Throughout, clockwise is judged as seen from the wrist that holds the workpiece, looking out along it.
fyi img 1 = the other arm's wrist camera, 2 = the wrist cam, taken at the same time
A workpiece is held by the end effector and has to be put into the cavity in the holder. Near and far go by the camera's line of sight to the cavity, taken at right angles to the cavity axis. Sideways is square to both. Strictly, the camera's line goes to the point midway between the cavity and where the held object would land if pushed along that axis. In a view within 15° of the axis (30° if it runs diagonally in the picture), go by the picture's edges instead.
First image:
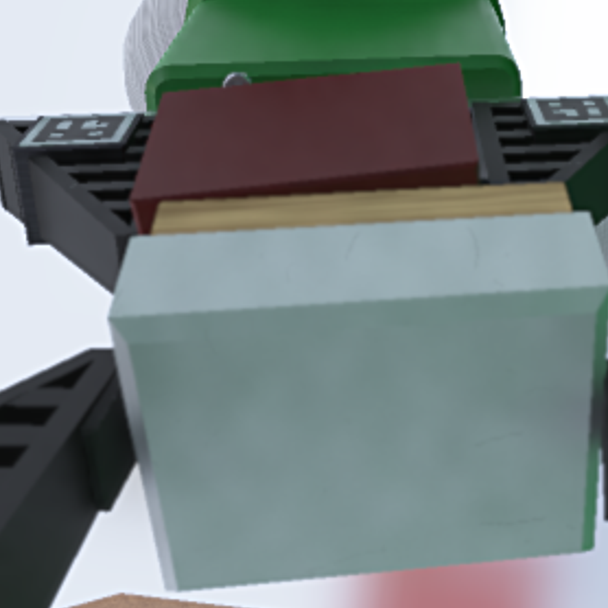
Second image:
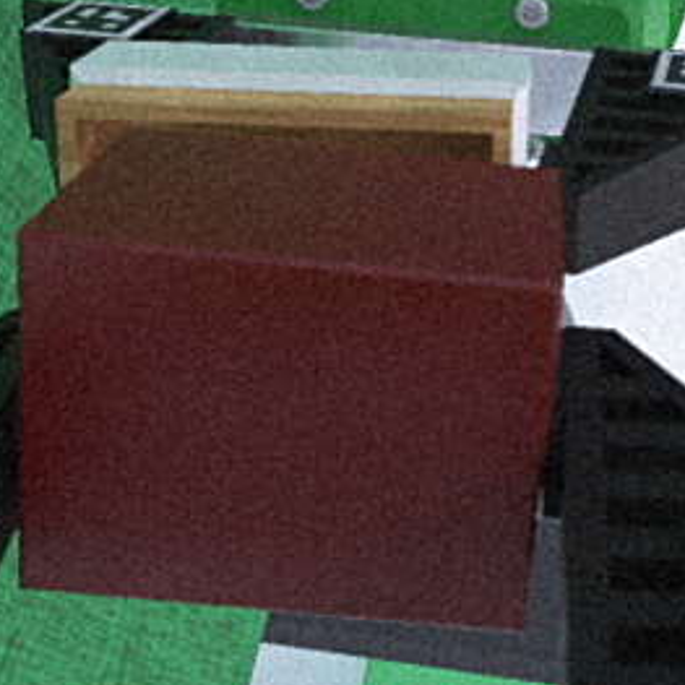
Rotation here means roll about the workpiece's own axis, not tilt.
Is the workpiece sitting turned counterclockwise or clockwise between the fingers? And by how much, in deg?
Clockwise, 4 deg
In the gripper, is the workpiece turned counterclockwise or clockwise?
Clockwise
